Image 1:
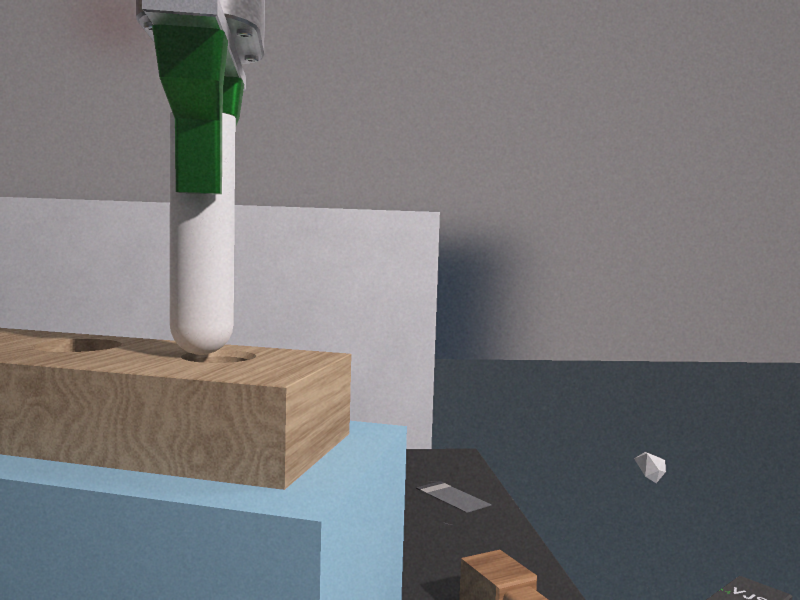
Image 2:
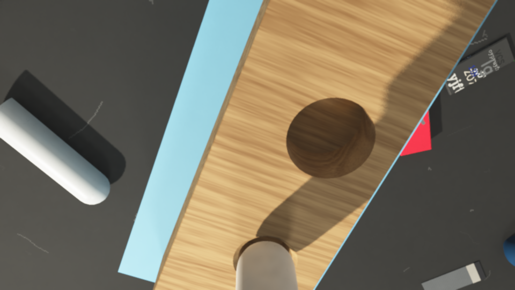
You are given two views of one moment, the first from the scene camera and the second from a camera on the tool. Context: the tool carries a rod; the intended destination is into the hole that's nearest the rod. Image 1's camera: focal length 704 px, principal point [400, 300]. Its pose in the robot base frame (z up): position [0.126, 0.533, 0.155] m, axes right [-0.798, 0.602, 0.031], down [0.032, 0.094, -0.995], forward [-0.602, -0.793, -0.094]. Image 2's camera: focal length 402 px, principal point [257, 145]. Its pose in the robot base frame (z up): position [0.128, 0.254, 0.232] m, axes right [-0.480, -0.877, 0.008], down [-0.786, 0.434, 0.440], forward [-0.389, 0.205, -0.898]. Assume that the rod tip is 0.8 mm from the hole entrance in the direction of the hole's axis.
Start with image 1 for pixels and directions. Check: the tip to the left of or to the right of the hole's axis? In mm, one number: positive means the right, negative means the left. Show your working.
Tip at [201, 353], hole at [219, 356]
Gap along the axis ≈ 0.8 mm
Pushed straight in, it lands at [201, 356]
Its miss has a component of 17.3 px to the left
Scale that way ≈ 2.99 px/mm
Offset = 17.3 / 2.99 = 5.8 mm
=> -5.8

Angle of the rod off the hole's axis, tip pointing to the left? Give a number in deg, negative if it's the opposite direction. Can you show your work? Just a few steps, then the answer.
Tip at [201, 353]
50 mm back along its center line: [202, 208]
If it were straight, that would be at [202, 207]
The difference has a component of 0.1 px to the right
At about 3.07 px/mm, that's 0.1 / 3.07 = 0.0 mm
Its tail end leans asin(0.0 / 50) = 0° that way
=> 0
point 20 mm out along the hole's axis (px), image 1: [219, 298]
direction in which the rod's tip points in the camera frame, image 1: [-0.03, 1.00, 0.08]
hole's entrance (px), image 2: [265, 261]
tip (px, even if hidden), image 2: [264, 251]
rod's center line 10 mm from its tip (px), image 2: [265, 270]
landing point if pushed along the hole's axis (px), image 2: [264, 250]
